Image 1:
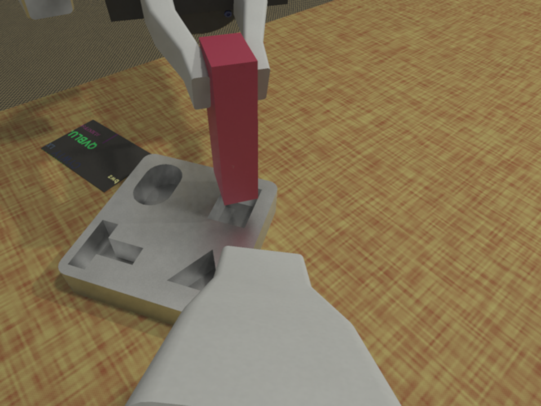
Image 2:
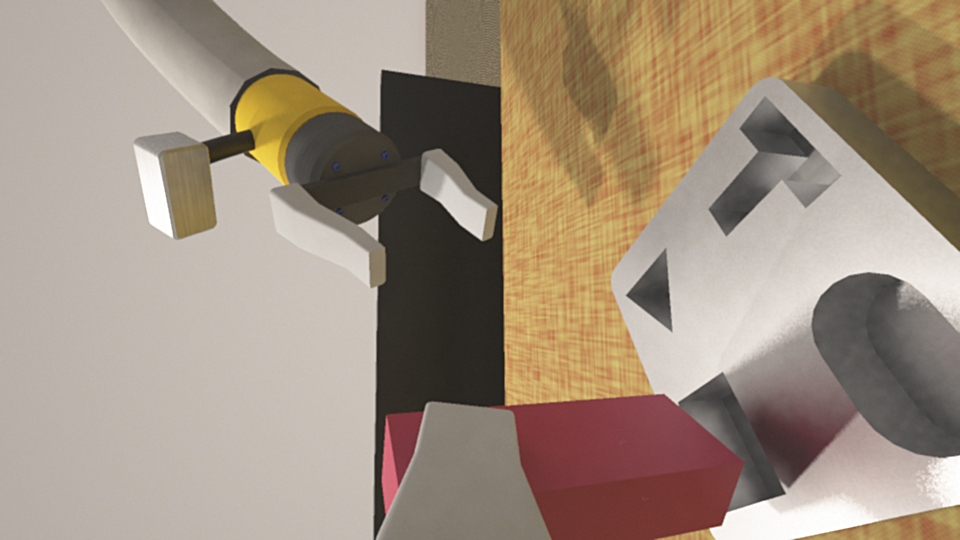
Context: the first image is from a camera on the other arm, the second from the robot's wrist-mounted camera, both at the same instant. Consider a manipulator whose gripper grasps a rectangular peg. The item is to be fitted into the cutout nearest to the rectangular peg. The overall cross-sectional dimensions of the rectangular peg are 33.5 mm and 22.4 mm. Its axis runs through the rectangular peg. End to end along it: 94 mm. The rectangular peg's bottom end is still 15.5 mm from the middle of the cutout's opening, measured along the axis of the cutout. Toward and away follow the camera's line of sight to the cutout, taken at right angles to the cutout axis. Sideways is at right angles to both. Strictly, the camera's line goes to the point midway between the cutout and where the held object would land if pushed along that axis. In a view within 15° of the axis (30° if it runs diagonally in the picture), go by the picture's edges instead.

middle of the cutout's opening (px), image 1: (235,203)
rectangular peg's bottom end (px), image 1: (235,184)
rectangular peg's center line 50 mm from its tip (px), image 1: (231,122)
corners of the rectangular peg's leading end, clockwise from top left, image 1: (213,171), (245,165), (258,198), (224,205)
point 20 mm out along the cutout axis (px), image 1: (234,182)
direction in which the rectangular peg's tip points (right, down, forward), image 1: [-0.01, 0.69, 0.72]
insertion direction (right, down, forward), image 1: [-0.03, 0.68, 0.73]
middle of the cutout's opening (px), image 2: (724,441)
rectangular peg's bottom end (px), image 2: (690,454)
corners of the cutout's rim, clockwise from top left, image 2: (677,402), (722,371), (786,494), (725,513)
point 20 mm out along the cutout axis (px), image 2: (674,447)
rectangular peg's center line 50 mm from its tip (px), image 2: (548,472)
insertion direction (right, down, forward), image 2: [0.96, 0.02, 0.29]
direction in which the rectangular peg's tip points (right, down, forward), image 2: [0.95, 0.03, 0.32]
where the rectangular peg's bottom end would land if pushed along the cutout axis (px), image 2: (729,449)
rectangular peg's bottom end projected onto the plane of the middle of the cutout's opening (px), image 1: (235,200)
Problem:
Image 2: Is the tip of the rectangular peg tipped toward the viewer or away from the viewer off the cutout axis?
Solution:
away
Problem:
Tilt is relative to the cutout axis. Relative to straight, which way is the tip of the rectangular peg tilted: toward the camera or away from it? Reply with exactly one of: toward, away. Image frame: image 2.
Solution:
away
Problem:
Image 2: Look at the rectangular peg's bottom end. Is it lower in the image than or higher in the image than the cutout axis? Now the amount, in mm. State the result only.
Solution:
lower, 3 mm
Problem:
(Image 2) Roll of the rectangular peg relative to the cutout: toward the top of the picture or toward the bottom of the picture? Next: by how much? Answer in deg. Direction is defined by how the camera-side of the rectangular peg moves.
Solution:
up, 34.1°
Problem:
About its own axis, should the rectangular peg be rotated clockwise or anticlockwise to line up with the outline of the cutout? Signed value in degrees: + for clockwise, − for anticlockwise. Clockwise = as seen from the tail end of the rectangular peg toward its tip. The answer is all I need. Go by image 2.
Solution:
34.1
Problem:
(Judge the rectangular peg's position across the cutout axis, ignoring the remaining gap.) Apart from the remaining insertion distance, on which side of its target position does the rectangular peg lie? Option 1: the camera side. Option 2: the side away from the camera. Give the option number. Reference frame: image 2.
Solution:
1
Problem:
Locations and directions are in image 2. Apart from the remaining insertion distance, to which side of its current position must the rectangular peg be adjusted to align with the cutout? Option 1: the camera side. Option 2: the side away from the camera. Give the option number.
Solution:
2
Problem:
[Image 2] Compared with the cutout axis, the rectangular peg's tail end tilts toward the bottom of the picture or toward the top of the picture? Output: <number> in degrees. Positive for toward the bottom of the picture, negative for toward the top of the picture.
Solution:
0.4
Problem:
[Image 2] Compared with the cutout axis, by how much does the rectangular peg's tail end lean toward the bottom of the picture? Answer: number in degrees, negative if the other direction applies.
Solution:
0.4
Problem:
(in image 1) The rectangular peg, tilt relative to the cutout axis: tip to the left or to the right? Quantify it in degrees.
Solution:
right, 1.0°
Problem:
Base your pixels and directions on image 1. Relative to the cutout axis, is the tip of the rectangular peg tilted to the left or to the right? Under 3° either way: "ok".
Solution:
ok
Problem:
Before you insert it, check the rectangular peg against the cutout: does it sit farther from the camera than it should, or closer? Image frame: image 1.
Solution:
Farther
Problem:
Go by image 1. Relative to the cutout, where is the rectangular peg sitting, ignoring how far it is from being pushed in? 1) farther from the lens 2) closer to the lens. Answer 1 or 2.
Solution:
1
